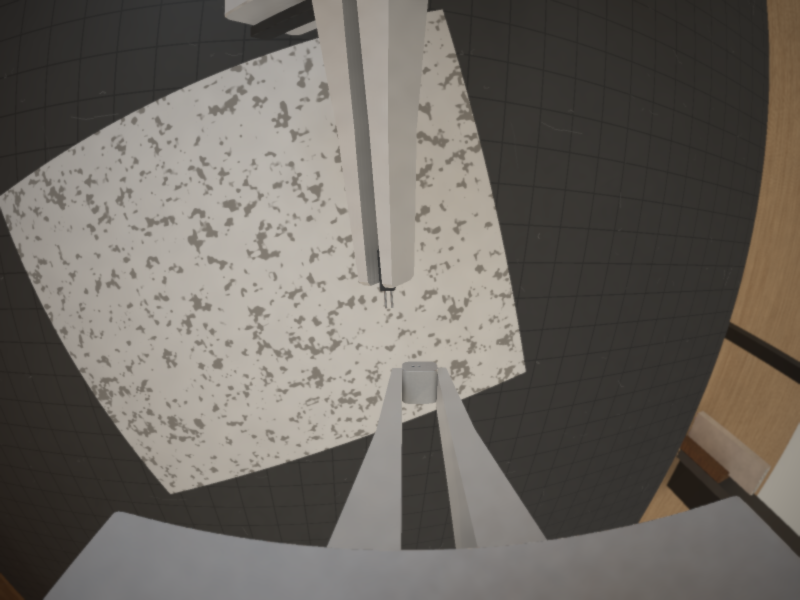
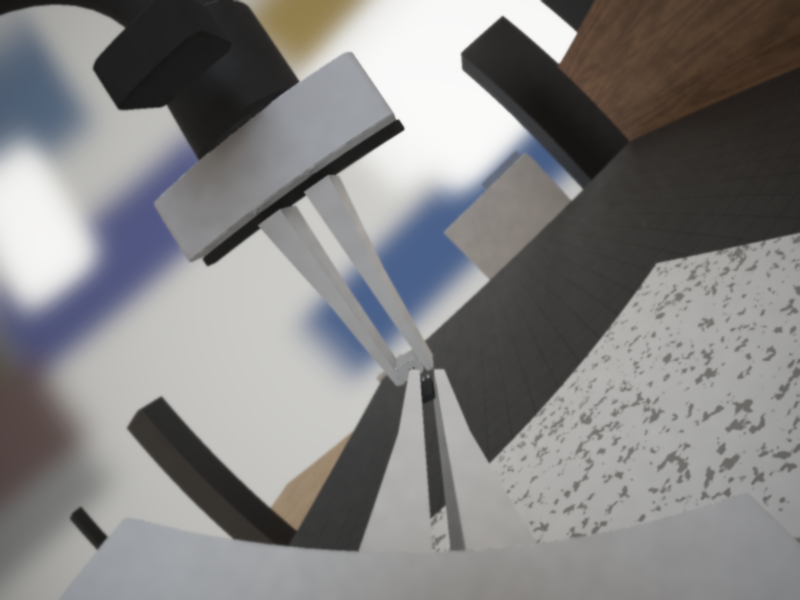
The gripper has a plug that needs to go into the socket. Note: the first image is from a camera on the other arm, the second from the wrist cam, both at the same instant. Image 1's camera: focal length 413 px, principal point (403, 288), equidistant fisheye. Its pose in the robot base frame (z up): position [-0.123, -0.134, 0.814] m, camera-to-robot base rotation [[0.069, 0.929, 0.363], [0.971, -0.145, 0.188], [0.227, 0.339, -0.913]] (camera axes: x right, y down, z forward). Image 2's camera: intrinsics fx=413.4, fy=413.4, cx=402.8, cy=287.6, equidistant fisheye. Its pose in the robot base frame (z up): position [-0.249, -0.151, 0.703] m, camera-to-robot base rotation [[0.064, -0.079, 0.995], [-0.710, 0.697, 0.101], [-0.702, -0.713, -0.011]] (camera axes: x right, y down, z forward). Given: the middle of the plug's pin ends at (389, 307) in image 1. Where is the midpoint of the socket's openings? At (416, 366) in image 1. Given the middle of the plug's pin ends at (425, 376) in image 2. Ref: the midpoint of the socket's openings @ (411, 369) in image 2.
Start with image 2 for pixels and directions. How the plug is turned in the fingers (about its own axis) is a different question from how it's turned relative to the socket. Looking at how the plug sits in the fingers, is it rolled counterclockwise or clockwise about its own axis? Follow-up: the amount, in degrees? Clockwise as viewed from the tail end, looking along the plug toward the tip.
Unclear from this view: somewhere between 16 deg counterclockwise and 56 deg counterclockwise. A closer look or another angle would help.

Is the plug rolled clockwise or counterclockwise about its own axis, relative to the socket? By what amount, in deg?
Hard to tell from this view: probably between 37 deg clockwise and 3 deg counterclockwise. I'd look again from closer, or from another side.

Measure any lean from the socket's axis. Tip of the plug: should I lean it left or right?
Right.

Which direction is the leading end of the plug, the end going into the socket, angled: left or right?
left

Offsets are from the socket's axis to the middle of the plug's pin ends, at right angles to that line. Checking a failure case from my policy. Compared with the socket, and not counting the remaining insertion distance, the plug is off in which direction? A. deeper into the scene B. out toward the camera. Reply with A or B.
B

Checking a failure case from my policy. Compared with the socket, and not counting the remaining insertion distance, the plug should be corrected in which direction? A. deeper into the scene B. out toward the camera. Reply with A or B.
A
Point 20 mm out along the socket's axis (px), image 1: (416, 322)
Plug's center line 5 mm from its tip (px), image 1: (388, 296)
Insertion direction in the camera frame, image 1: [0.00, 0.97, 0.25]
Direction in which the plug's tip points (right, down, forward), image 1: [0.06, 0.97, 0.25]
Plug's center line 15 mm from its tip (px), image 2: (427, 389)
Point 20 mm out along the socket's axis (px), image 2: (409, 385)
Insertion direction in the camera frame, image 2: [0.06, -0.22, 0.97]
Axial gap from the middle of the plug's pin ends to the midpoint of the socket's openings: 27.3 mm
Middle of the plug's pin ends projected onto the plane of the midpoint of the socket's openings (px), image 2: (426, 355)
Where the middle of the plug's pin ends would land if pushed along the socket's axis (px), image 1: (389, 368)
